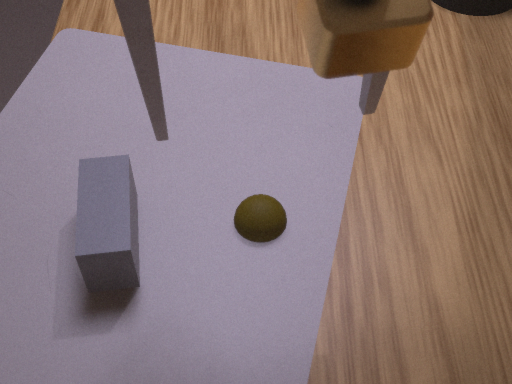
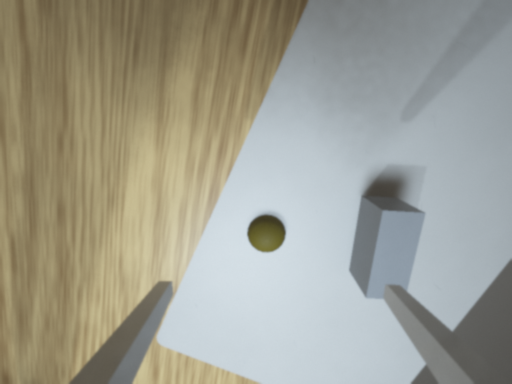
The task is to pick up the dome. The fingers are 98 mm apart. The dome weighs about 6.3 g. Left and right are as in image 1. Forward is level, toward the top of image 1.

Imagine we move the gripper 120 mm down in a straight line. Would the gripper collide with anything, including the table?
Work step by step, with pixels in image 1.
Path of the gripper's tip: [266, 122] to [262, 256]
Height above the table: 108 mm to -13 mm
After 109 mm, a finger hits the table at [178, 262].
Answer: Yes
